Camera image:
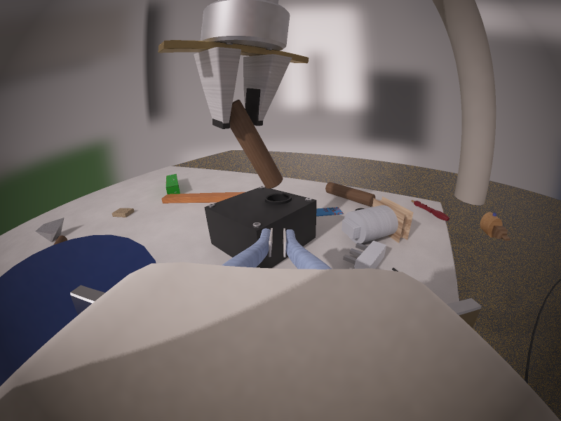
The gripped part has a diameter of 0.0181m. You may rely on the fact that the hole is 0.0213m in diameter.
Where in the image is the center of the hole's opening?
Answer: (278, 197)
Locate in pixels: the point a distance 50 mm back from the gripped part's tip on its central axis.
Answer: (247, 136)
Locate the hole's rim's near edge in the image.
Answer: (278, 201)
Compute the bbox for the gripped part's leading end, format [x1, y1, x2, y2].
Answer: [266, 178, 282, 188]
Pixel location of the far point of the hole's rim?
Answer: (277, 193)
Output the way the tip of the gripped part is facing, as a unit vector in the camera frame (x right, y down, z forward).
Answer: [0.43, 0.73, 0.52]
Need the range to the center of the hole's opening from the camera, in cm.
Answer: 22.0 cm
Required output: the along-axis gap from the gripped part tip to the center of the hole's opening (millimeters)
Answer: 16 mm
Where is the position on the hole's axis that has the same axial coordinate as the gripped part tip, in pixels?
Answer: (277, 181)
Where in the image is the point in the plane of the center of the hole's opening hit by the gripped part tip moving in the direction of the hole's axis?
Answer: (275, 199)
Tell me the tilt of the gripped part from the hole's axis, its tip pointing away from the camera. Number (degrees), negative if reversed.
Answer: 10.9
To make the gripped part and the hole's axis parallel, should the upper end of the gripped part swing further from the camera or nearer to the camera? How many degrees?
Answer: further, 10.9°
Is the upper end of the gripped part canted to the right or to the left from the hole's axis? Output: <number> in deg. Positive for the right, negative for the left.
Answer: -23.9
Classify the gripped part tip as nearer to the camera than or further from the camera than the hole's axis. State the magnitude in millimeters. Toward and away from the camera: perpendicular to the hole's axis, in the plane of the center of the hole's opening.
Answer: Unclear from this view: probably between 9 mm nearer and 3 mm further. A closer look or another angle would help.
